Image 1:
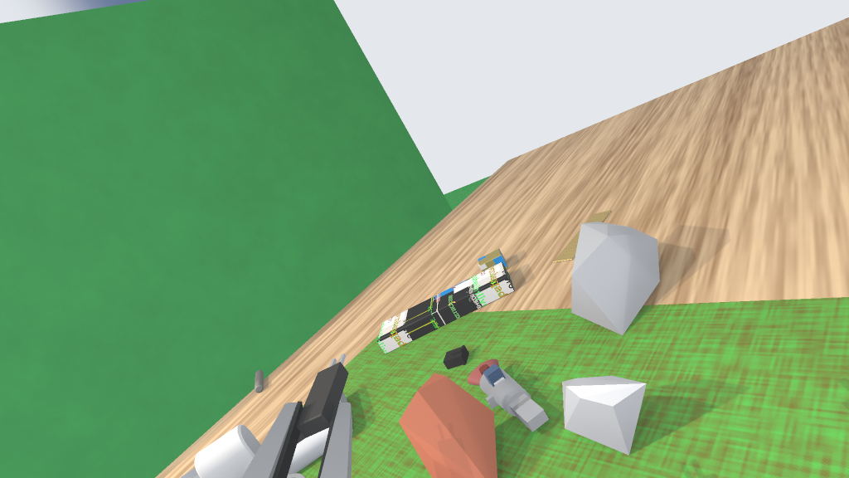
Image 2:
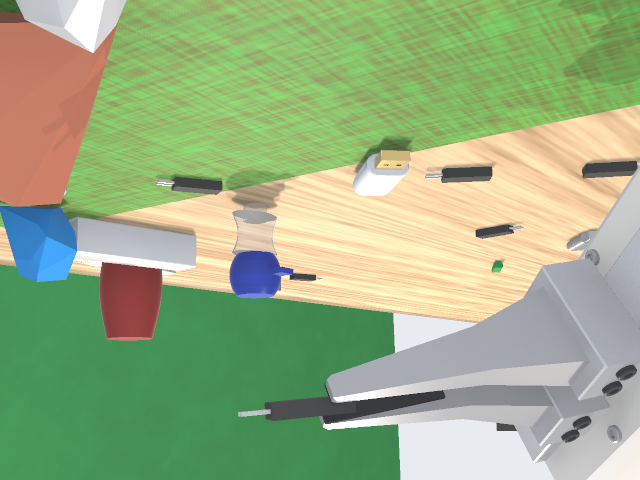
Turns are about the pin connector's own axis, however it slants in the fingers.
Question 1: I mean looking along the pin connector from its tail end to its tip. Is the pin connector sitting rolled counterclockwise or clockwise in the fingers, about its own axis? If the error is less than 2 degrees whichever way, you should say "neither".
Counterclockwise
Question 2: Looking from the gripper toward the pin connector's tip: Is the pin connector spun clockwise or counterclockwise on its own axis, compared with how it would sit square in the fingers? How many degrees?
30 degrees counterclockwise
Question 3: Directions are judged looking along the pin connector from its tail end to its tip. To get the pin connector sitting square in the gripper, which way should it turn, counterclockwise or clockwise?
Clockwise
